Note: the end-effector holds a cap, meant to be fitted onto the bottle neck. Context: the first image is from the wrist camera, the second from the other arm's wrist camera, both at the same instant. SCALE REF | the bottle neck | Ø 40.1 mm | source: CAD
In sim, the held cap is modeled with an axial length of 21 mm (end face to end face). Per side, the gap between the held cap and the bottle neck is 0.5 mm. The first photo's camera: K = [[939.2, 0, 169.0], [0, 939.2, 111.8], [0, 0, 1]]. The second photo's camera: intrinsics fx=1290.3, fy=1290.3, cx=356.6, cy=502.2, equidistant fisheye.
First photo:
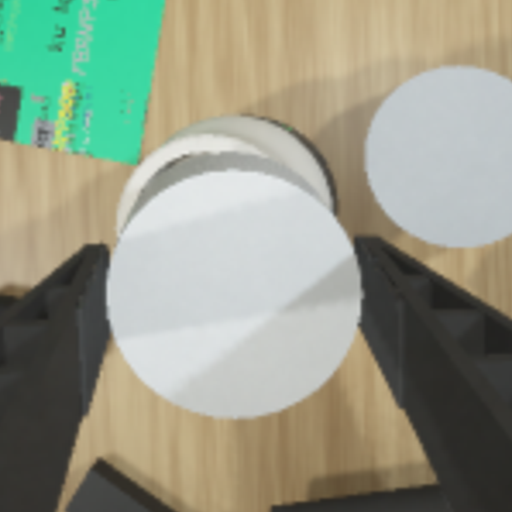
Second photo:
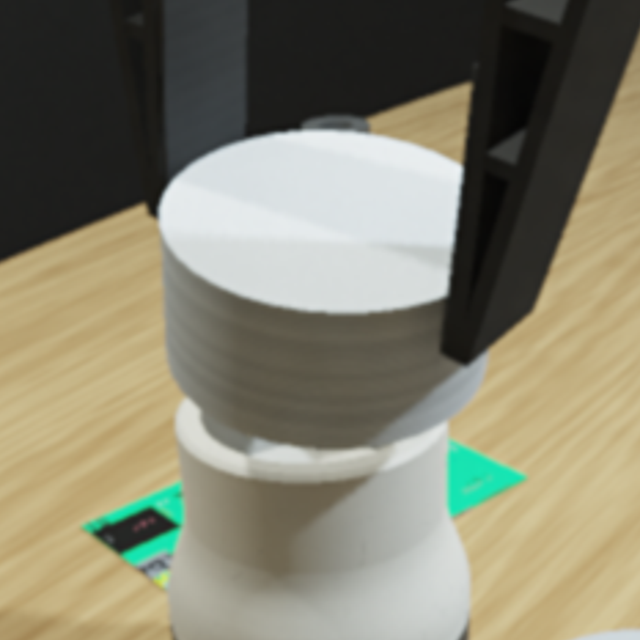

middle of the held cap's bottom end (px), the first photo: (229, 262)
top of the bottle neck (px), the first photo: (206, 229)
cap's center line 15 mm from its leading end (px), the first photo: (232, 285)
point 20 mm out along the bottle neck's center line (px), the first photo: (186, 242)
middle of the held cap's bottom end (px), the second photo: (326, 345)
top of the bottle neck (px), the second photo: (310, 407)
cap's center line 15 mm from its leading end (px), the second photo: (331, 252)
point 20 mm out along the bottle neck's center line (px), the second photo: (305, 280)
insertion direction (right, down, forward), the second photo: [0.02, 0.85, 0.52]
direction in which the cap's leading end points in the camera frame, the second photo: [-0.06, 0.72, 0.69]
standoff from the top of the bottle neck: 13.6 mm
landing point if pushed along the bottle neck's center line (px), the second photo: (329, 433)
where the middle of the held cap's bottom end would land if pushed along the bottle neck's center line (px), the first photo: (240, 252)
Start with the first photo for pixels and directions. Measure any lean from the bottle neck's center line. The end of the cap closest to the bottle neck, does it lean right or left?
It leans left.
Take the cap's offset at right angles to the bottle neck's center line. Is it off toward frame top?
No
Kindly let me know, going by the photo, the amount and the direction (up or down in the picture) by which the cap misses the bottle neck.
Down, 4.6 mm
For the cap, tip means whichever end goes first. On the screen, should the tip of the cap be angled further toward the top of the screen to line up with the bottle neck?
No
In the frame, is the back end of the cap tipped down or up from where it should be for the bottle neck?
down
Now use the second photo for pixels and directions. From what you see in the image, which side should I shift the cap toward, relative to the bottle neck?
The left
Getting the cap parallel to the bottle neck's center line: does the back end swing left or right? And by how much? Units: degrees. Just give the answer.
4 degrees left
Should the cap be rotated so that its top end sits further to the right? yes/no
no
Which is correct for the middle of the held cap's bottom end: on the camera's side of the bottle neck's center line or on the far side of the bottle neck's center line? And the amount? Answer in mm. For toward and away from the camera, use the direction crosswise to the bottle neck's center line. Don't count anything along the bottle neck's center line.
8.1 mm to the camera's side
